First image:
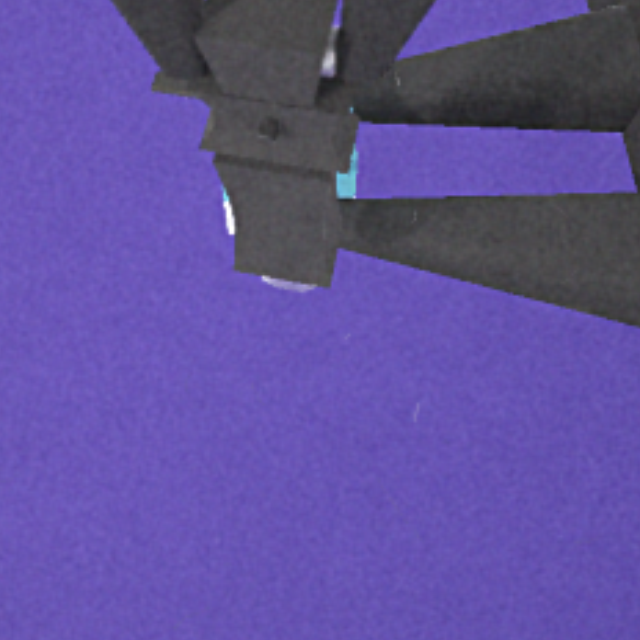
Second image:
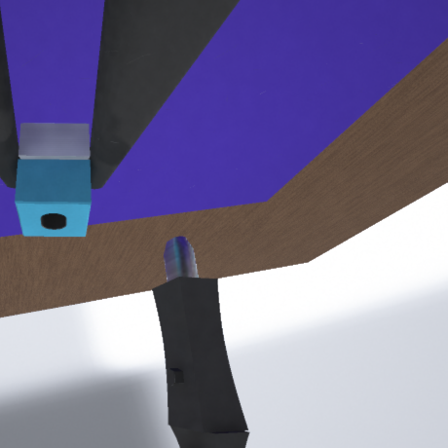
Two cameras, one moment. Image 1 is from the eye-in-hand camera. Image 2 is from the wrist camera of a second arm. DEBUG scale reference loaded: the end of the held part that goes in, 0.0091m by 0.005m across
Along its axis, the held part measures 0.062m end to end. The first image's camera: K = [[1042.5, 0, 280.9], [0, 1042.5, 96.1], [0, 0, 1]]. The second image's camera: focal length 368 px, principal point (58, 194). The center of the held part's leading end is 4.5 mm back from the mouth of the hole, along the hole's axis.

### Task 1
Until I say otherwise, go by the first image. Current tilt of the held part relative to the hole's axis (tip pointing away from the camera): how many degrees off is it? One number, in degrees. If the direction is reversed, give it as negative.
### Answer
1
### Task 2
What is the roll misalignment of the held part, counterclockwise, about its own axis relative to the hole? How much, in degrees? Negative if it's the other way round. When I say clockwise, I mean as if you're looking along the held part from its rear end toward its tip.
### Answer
-14
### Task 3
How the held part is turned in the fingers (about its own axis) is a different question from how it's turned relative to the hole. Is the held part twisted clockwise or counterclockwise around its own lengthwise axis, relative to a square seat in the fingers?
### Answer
clockwise
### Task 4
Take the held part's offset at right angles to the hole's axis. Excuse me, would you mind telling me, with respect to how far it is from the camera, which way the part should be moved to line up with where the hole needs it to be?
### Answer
Farther from the camera
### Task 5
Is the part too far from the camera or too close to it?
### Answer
Too close to the camera, by 30.8 mm.
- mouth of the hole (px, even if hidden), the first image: (286, 116)
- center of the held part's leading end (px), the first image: (291, 279)
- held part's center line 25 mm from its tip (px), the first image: (285, 197)
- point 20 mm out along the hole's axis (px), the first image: (283, 40)
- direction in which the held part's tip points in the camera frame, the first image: [0.04, 0.55, 0.84]
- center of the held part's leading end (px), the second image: (176, 240)
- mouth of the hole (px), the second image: (53, 221)
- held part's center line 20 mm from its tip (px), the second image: (189, 324)
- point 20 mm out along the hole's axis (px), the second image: (51, 301)
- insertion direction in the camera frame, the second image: [0.01, -0.89, 0.46]
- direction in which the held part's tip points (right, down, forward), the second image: [-0.01, -0.90, 0.44]
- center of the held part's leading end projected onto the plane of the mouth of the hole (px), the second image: (173, 223)
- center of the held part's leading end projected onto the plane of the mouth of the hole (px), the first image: (292, 292)
